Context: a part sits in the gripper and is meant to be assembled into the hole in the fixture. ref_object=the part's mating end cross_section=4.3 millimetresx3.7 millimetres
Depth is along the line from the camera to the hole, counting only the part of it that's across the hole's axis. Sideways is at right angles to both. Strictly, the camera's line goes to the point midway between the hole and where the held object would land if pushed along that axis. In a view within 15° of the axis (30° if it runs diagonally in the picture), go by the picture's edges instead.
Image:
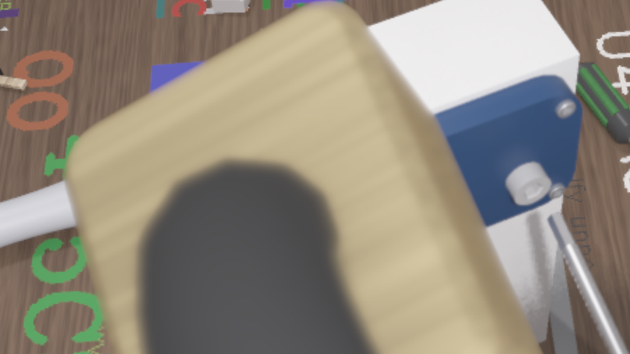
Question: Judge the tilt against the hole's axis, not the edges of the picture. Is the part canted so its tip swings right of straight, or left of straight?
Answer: Right
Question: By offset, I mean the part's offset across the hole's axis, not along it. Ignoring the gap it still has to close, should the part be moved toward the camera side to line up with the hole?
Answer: No
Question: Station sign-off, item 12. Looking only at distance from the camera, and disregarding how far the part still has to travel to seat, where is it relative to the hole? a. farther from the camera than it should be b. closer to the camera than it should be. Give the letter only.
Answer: b
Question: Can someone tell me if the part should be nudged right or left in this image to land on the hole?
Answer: It should be nudged left.
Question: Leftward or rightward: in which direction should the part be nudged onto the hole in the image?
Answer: Leftward
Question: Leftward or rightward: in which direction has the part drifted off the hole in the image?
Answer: Rightward
